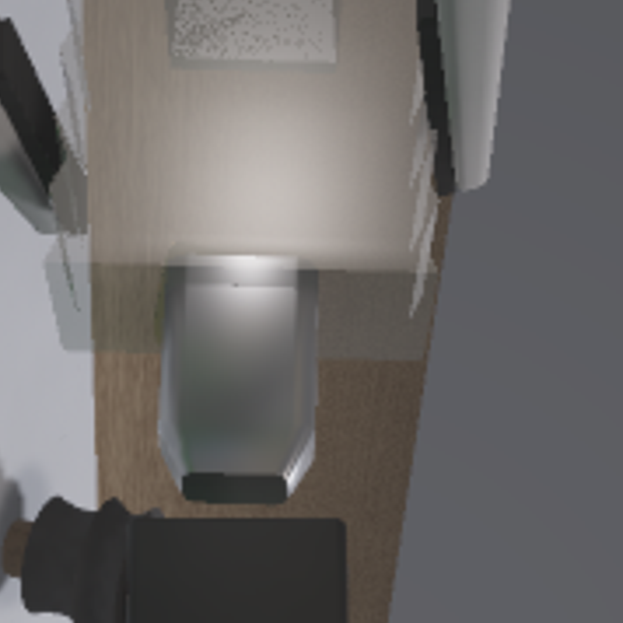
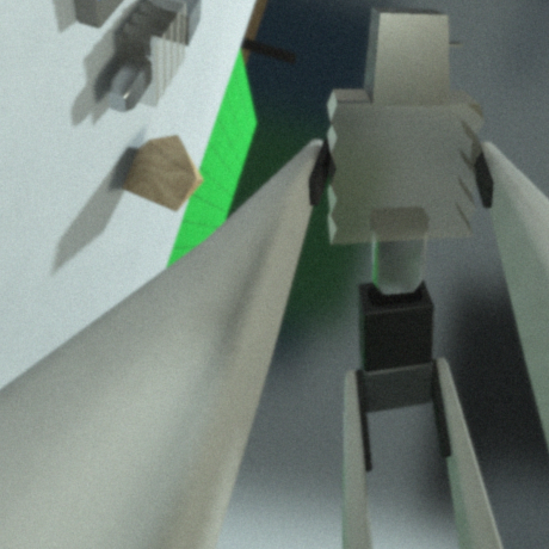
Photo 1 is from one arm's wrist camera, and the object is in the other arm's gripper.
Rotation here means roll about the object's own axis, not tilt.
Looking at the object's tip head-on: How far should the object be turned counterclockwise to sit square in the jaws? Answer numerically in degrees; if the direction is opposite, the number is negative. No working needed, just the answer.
+10.3
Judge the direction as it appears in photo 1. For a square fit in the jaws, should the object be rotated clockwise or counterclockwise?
Counterclockwise
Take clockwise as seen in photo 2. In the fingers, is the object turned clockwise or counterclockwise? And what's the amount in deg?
Counterclockwise, 10.3 degrees
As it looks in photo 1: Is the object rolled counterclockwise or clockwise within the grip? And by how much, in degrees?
Clockwise, 10.3 degrees
